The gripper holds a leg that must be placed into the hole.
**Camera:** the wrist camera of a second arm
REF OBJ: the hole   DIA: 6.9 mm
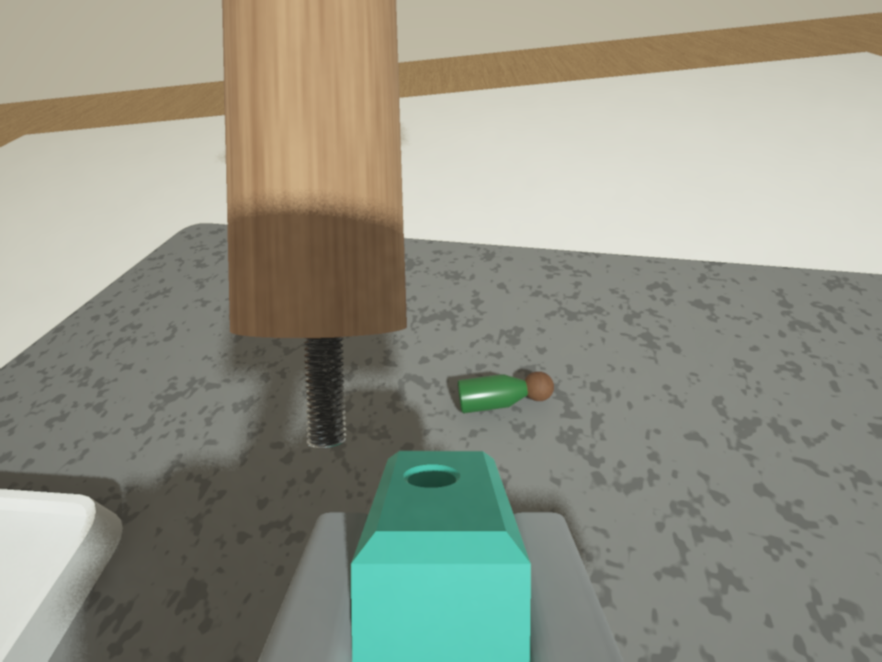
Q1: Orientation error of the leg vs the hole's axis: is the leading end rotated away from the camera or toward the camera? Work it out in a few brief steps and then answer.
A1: If it were straight, the leg would be seen about 73° from end-on
It's seen about 70° from end-on
Its back end leans 73 - 70 = 3° toward the camera, so its leading end points away from the camera
Final answer: Away
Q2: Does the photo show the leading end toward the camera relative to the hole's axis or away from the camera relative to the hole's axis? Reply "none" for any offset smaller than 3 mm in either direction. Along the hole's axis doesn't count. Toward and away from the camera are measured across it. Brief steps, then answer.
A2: Leading end at (326, 441), hole at (431, 475)
Gap along the axis ≈ 2.9 mm
Pushed straight in, it lands at (326, 459)
Its miss has a component of 21.9 px away from the camera
Scale that way ≈ 2.53 px/mm
Offset = 21.9 / 2.53 = 8.7 mm
Final answer: Away
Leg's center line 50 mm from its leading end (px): (317, 104)
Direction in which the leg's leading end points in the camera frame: [0.00, 0.99, 0.11]
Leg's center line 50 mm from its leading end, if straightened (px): (321, 112)
